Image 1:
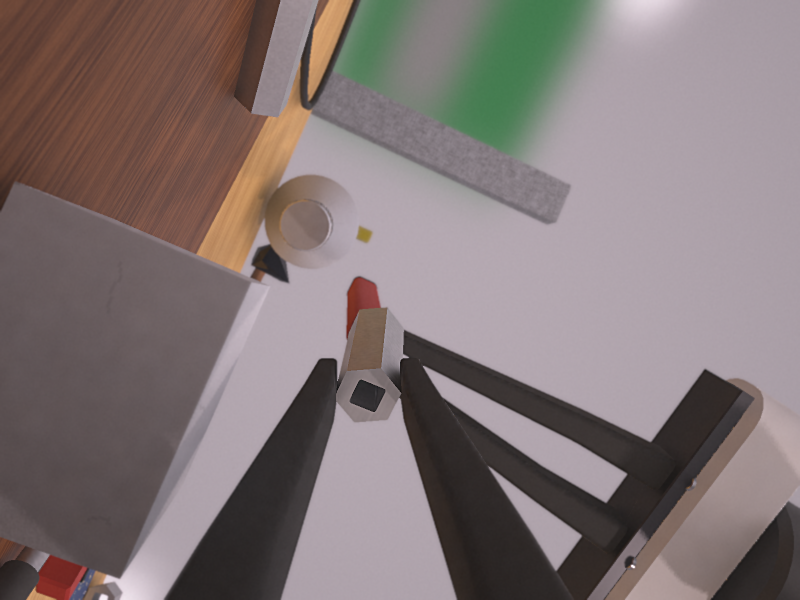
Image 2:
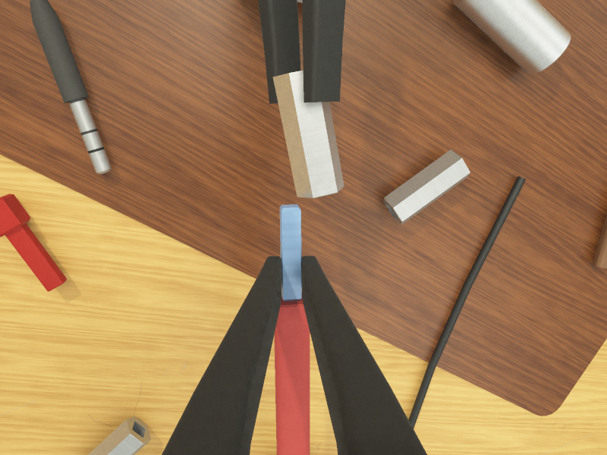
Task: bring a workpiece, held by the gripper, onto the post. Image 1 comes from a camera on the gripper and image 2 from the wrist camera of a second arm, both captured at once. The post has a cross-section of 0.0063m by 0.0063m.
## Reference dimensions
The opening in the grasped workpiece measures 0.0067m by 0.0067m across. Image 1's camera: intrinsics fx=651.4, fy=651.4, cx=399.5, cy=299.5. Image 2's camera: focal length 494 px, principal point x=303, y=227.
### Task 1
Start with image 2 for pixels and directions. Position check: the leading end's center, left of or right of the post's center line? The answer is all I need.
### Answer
right
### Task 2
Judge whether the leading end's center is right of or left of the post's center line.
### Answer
right
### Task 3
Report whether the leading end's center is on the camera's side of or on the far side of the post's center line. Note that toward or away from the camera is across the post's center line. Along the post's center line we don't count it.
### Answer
far side
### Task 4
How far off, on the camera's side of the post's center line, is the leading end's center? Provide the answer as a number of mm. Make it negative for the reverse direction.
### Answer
-3.8
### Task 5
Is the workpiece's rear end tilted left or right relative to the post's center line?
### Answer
left
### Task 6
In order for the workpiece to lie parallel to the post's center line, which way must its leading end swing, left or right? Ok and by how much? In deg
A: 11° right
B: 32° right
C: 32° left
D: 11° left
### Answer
D
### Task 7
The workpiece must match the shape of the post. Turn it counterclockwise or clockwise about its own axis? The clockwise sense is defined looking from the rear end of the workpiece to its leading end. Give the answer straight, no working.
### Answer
clockwise
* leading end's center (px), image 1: x=376, y=330
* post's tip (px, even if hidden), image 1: x=368, y=360
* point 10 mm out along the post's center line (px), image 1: x=369, y=371
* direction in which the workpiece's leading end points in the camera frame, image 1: [0.02, -0.36, 0.93]
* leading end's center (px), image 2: x=320, y=192
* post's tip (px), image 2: x=290, y=206
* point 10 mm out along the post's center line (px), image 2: x=289, y=174
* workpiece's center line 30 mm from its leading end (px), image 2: x=303, y=97
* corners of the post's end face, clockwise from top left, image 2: x=281, y=204, x=297, y=204, x=299, y=207, x=282, y=208
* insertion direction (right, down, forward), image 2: [0.00, 0.97, 0.26]
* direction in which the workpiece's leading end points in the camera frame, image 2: [0.19, 0.94, 0.27]
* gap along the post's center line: 3.7 mm
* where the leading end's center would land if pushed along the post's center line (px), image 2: x=320, y=203
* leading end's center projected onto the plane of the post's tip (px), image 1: x=375, y=326
